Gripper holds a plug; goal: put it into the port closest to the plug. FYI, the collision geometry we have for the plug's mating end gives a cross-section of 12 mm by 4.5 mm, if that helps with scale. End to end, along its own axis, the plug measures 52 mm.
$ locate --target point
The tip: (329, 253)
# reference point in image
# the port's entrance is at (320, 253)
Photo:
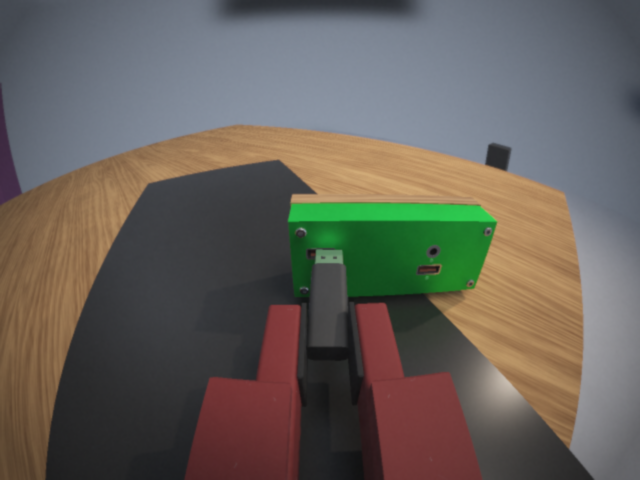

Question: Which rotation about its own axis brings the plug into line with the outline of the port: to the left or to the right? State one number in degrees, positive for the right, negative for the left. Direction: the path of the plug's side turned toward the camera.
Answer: 0

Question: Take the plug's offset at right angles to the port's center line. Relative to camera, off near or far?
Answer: Near

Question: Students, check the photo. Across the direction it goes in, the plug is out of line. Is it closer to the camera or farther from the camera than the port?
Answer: Closer

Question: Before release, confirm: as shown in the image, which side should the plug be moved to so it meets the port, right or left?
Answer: Left

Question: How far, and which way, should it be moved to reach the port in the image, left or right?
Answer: 4 mm left

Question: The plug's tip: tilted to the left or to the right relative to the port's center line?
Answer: right

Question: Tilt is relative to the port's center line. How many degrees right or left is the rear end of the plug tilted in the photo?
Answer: 3° left.

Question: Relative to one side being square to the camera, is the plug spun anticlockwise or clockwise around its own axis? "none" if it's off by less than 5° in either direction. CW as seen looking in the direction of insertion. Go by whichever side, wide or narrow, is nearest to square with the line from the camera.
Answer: none

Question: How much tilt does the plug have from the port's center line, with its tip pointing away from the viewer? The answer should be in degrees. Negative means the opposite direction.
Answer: -7

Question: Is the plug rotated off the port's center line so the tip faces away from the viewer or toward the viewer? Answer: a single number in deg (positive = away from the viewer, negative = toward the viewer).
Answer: -7

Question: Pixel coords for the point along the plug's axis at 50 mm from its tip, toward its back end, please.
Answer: (327, 349)

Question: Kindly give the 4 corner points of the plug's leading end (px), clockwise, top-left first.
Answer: (316, 249), (342, 249), (341, 256), (316, 256)

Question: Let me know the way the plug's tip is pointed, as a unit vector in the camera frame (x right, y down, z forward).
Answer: [0.03, -0.61, 0.79]

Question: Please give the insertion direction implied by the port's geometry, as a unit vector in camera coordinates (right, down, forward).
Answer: [-0.01, -0.51, 0.86]

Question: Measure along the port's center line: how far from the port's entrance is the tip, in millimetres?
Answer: 2 mm

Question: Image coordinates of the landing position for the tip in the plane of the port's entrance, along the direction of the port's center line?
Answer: (328, 250)
